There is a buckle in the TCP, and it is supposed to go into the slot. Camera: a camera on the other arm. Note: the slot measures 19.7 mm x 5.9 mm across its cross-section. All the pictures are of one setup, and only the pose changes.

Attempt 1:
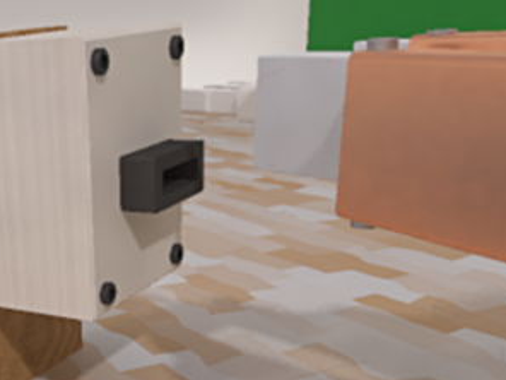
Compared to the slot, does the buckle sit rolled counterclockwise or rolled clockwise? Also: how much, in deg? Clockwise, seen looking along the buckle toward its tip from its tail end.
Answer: 0°
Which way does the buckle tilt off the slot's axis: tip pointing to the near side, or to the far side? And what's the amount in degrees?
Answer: Far side, 20°

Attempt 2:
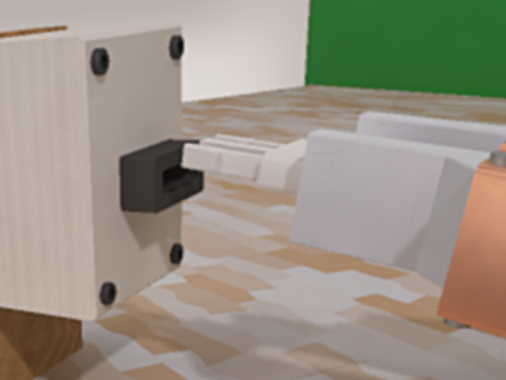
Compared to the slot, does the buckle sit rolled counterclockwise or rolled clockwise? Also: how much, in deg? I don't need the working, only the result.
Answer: Clockwise, 1°
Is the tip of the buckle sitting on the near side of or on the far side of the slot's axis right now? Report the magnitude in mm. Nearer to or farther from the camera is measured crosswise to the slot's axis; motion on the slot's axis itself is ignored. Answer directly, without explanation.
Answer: Near side, 5 mm

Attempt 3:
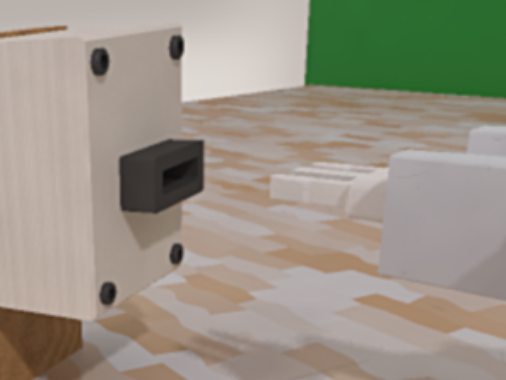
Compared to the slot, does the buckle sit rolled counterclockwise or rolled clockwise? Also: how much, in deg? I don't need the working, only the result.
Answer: 0°
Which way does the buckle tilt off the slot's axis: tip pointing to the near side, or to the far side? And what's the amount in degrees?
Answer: Far side, 14°
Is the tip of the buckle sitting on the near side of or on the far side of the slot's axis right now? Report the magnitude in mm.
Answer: Near side, 6 mm

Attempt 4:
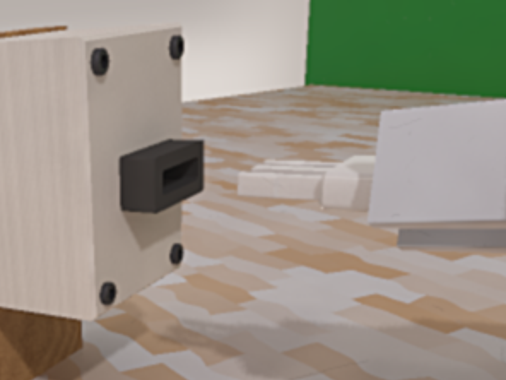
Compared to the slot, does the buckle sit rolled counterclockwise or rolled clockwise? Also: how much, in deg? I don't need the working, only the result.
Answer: 0°
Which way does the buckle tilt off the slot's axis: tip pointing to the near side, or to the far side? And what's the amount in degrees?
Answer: 0°
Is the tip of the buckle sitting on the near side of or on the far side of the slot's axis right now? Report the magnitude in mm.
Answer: 0 mm

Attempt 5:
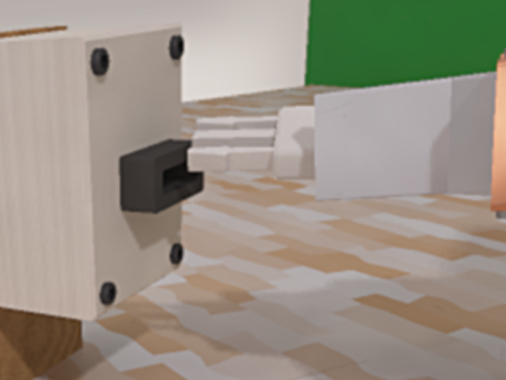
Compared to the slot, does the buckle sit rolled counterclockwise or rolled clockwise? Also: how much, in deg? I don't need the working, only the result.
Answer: Counterclockwise, 18°
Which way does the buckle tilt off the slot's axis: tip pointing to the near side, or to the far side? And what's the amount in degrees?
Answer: Near side, 18°
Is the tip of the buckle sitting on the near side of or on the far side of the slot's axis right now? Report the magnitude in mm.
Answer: Near side, 1 mm

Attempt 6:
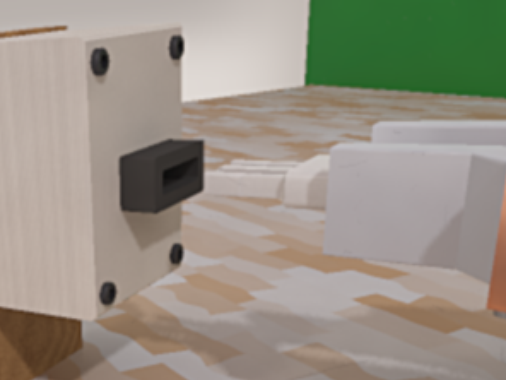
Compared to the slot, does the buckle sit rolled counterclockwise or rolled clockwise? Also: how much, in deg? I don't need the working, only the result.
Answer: 0°
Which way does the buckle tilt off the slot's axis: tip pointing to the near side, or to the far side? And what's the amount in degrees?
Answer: 0°
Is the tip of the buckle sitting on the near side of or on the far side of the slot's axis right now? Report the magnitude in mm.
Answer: 0 mm

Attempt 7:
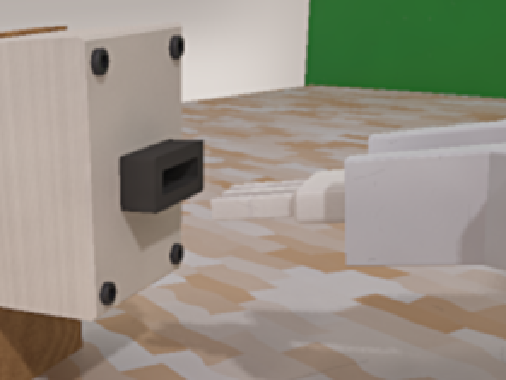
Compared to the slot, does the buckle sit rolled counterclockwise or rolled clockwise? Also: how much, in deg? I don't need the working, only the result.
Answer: 0°
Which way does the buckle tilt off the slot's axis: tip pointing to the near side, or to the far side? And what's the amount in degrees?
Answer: Near side, 6°
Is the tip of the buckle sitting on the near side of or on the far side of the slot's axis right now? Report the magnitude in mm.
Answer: Far side, 1 mm

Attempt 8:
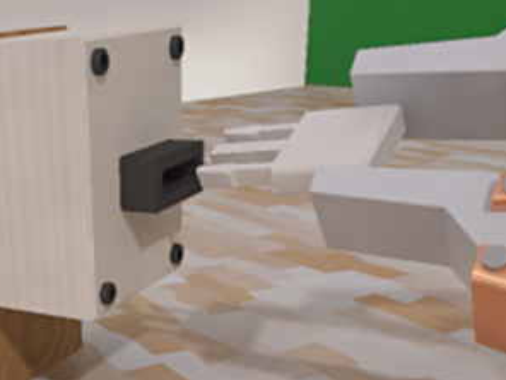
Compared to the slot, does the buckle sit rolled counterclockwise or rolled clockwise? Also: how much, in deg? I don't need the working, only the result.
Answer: Counterclockwise, 25°
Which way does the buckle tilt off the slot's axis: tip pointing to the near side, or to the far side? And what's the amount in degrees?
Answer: Far side, 6°
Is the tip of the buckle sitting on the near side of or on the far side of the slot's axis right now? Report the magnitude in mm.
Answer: Far side, 3 mm
